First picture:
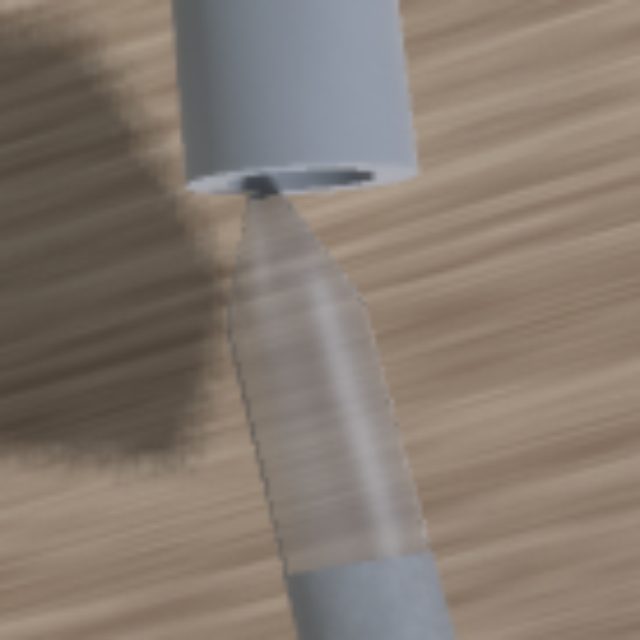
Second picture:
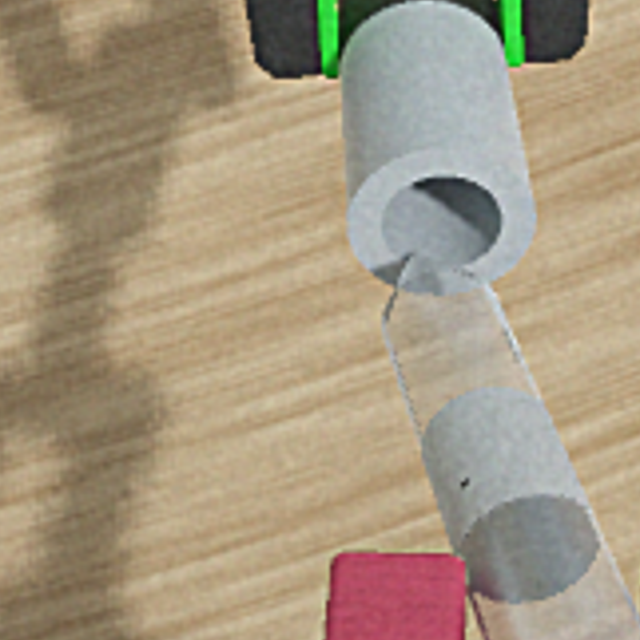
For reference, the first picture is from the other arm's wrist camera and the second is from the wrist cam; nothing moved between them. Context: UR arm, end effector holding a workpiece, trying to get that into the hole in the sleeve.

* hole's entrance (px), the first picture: [300, 180]
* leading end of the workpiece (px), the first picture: [264, 194]
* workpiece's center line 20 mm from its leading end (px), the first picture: [332, 463]
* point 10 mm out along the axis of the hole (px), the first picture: [314, 318]
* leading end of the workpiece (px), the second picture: [420, 265]
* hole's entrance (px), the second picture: [441, 224]
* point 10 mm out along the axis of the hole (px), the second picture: [451, 296]
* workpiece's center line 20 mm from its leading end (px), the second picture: [468, 391]
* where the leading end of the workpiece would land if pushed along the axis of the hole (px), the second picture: [420, 262]
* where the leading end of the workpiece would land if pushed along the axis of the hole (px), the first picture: [263, 189]
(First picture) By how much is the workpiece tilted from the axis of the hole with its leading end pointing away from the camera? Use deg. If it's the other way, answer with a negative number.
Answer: 6
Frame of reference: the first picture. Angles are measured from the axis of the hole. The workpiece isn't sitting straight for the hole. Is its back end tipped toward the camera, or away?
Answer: Toward
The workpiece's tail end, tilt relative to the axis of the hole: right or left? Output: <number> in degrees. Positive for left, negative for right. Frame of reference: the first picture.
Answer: -8
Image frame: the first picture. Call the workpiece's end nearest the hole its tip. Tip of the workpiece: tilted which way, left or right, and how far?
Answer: 8° to the left
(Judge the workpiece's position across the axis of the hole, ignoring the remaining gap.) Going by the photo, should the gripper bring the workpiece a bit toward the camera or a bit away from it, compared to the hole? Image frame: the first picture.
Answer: A bit toward the camera, 3.8 mm.
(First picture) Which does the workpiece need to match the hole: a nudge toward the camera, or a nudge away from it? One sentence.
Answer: It needs a nudge toward the camera.
